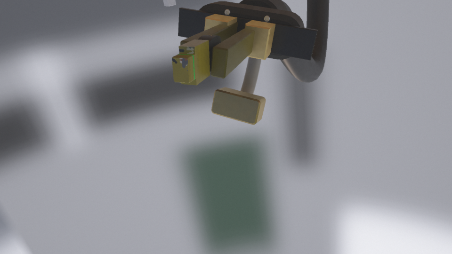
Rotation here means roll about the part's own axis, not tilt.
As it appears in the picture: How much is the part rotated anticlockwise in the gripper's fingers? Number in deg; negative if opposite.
8

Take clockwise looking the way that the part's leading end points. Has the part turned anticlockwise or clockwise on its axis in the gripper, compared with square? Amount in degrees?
clockwise, 8 deg

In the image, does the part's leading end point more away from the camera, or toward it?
toward

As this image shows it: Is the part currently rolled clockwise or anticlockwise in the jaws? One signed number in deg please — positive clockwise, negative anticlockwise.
-8

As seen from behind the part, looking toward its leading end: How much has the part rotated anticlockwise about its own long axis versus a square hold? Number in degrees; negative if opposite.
-8
